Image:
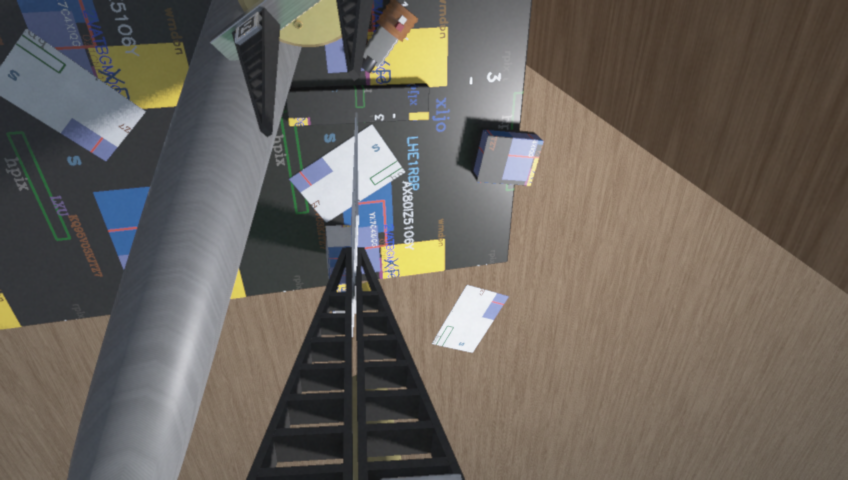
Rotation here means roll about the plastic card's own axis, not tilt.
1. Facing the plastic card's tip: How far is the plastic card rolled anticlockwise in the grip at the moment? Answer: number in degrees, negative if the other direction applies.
3
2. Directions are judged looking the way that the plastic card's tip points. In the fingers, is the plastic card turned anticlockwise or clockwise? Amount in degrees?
Clockwise, 3 deg
